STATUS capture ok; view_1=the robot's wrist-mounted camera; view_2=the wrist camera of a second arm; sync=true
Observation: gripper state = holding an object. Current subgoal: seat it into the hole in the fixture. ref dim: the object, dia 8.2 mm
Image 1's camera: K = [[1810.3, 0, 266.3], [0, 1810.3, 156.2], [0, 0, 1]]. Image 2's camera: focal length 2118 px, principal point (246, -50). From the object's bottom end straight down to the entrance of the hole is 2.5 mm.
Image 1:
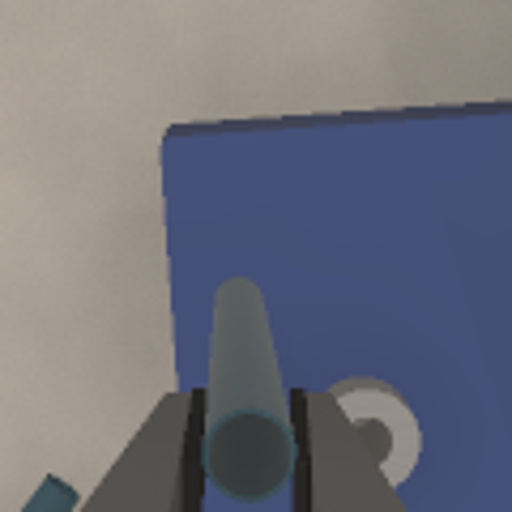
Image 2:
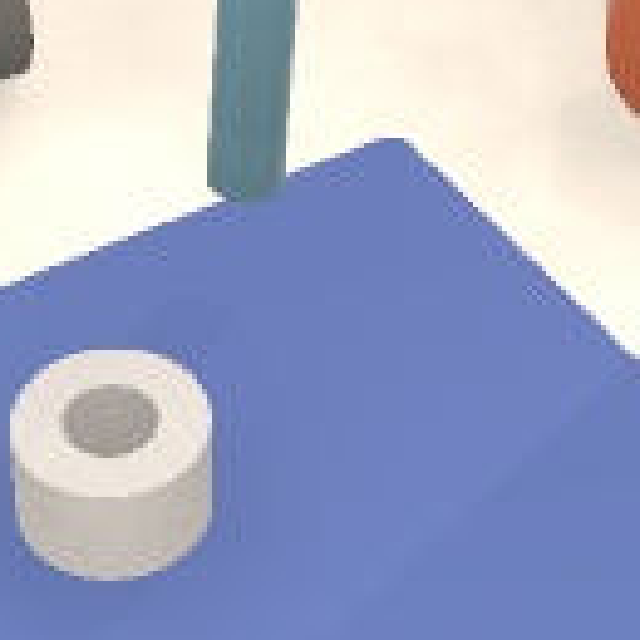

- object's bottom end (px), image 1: (238, 301)
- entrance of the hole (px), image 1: (367, 442)
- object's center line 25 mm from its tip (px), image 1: (239, 315)
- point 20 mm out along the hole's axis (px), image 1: (378, 471)
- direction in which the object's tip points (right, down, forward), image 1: [-0.02, -0.01, 1.00]
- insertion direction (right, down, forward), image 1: [-0.04, -0.08, 1.00]
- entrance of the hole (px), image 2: (110, 420)
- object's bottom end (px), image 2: (244, 179)
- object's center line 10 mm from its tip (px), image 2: (250, 100)
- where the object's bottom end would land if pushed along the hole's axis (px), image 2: (244, 197)
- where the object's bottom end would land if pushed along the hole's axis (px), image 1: (238, 299)

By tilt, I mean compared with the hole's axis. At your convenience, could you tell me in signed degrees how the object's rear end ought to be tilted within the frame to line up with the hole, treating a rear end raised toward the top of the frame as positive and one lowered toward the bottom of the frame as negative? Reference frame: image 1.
-4.3°

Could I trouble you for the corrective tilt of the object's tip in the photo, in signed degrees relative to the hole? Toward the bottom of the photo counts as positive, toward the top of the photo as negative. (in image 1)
-4.3°

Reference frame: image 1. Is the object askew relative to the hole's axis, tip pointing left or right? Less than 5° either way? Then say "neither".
neither

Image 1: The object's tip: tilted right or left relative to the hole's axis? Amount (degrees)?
right, 1.1°

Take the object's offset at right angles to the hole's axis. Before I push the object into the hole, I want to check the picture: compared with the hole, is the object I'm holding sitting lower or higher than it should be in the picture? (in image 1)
higher

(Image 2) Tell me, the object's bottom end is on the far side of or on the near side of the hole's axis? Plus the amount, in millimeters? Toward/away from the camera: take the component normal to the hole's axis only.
far side, 31.0 mm

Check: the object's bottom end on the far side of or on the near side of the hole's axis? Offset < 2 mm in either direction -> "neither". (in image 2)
far side

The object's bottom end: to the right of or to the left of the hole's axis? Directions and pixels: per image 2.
right

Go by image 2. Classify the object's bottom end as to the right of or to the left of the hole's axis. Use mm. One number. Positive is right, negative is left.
13.7
